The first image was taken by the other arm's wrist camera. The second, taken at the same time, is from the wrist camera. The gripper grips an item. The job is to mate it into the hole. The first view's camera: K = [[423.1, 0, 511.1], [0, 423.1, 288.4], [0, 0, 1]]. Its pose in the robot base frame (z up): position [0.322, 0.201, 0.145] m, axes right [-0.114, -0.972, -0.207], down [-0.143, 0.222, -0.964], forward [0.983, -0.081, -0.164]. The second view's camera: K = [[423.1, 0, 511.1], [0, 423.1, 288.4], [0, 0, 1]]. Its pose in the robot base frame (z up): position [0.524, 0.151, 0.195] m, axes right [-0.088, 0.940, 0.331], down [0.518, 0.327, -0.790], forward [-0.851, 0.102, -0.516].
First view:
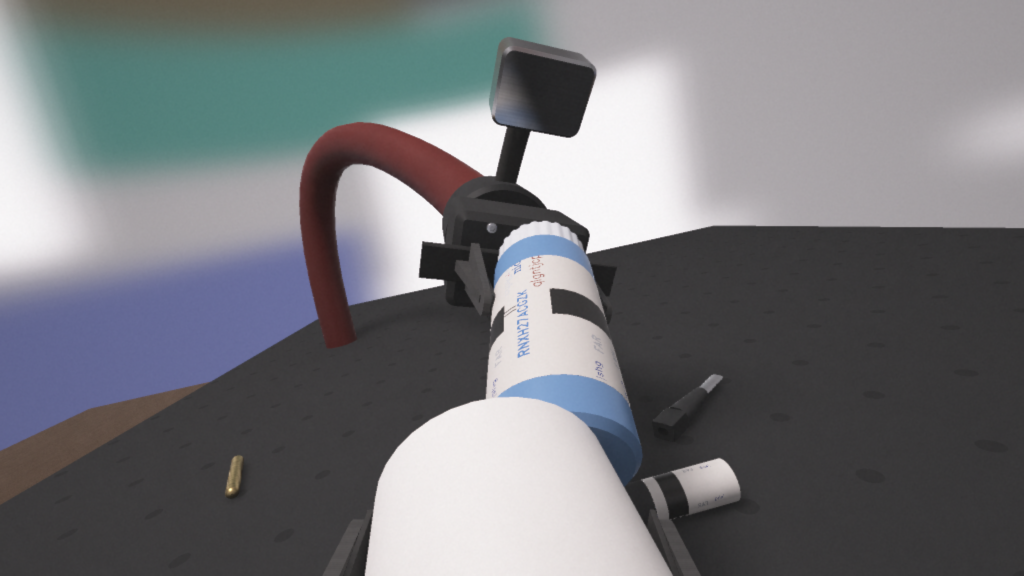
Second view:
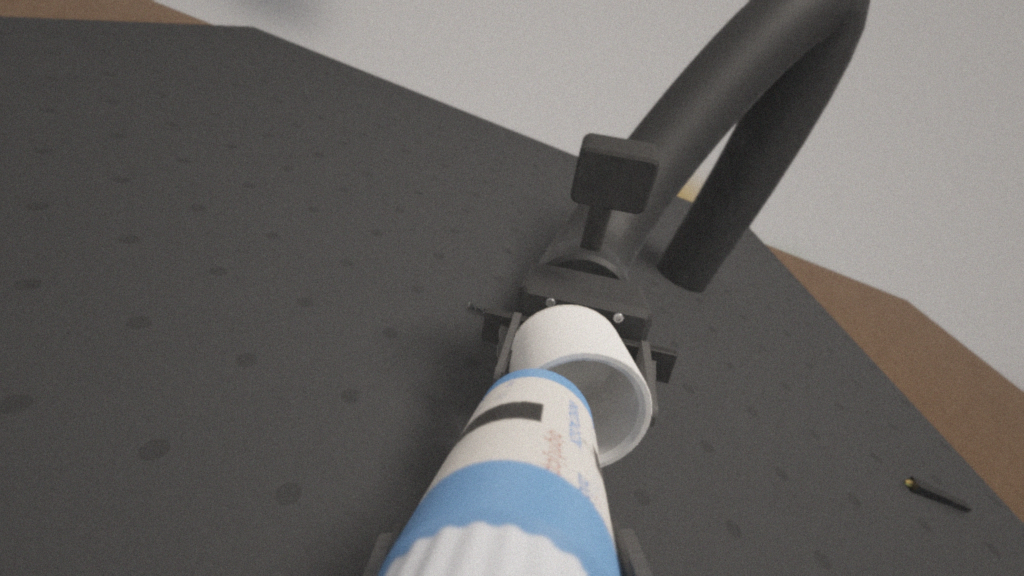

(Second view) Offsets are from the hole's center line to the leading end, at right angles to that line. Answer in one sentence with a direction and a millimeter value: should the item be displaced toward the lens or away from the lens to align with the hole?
It should be displaced 5 mm away from the lens.

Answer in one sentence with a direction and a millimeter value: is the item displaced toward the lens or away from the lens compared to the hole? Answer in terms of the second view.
It is displaced 5 mm toward the lens.

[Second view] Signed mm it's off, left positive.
17 mm

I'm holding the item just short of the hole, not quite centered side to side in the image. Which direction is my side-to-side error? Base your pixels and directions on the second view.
Leftward.

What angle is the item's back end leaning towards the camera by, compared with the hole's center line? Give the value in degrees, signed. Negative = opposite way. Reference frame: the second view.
17.4

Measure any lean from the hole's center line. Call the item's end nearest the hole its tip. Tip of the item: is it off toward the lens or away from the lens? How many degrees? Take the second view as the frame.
Away from the lens, 17.4°

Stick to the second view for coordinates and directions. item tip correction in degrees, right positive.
-4.9

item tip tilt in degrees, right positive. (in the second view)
4.9
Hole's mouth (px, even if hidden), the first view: (495, 494)
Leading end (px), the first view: (562, 470)
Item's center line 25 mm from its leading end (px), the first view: (554, 392)
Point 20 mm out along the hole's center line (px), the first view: (484, 435)
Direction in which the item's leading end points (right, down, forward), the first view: [-0.01, 0.58, -0.82]
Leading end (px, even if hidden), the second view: (534, 423)
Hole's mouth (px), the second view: (581, 415)
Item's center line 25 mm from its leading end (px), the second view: (528, 454)
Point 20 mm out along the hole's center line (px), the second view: (591, 452)
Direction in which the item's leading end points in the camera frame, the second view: [0.13, -0.06, 0.99]
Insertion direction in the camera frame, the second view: [-0.02, -0.34, 0.94]
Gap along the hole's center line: 6 mm
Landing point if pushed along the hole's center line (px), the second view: (533, 413)
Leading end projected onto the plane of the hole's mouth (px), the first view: (569, 488)
